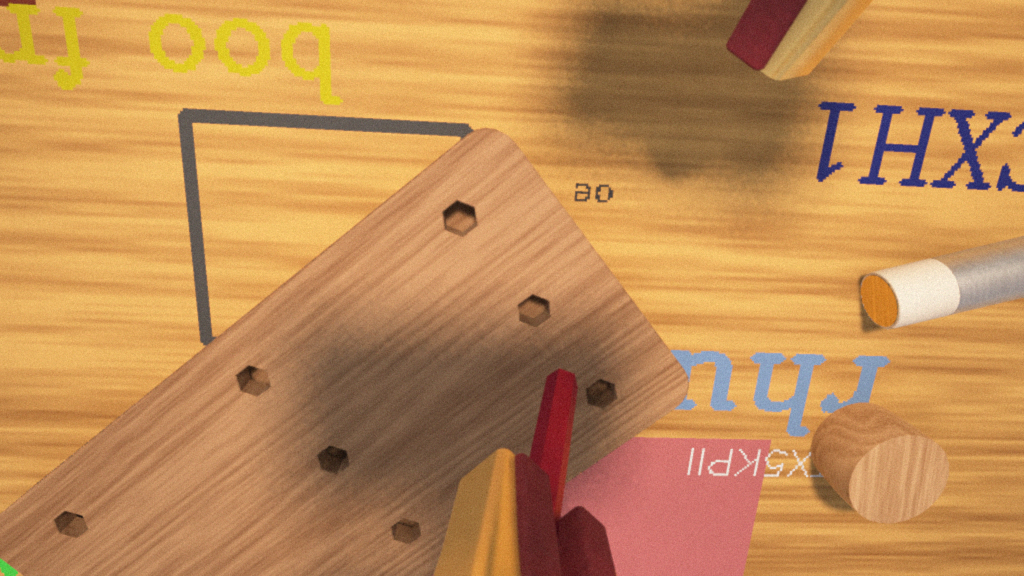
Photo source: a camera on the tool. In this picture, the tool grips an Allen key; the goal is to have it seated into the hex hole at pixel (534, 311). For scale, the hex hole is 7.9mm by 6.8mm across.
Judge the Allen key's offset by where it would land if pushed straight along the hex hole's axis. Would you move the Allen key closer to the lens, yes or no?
Yes

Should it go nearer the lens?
Yes

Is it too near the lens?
No

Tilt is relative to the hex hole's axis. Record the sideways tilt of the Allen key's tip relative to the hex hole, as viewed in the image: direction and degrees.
Right, 17.1°

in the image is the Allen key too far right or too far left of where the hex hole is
too far right

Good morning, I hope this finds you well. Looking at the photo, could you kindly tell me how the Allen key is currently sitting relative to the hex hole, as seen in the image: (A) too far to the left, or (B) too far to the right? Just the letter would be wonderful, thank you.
B

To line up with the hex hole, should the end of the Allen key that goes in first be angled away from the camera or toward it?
away

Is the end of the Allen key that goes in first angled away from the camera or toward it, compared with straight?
toward

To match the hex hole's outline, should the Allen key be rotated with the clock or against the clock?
with

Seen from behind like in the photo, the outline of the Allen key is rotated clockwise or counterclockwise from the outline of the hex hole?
counterclockwise
